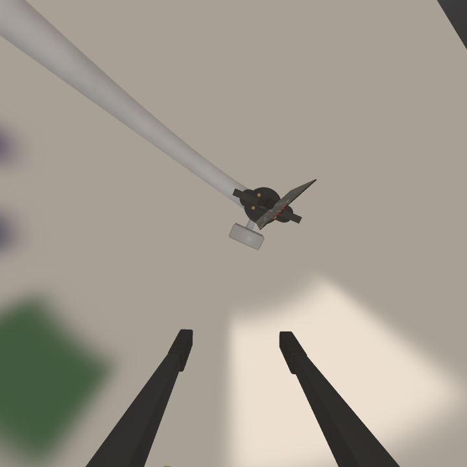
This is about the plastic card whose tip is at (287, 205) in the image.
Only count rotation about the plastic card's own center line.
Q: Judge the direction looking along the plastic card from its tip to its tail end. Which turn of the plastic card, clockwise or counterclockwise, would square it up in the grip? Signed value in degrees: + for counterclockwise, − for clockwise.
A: 24

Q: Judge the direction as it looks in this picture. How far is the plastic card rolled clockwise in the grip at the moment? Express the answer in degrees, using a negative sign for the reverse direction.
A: 24

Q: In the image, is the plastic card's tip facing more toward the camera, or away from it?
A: Toward
